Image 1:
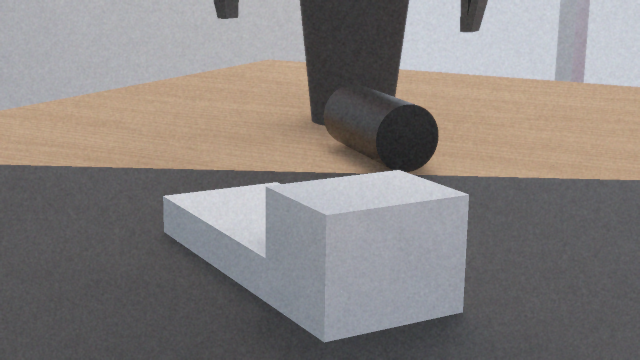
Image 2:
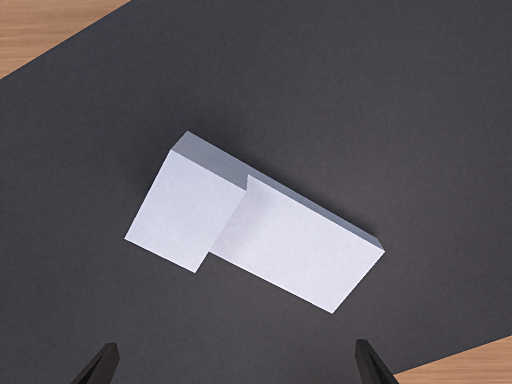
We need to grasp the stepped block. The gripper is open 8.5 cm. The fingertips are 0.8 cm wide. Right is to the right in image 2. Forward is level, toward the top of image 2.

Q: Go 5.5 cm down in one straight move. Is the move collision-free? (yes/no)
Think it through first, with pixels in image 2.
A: Path of the gripper's tip: [236, 349] to [242, 263]
Height above the table: 8.4 cm to 2.9 cm
Nothing is in the way.
Answer: yes
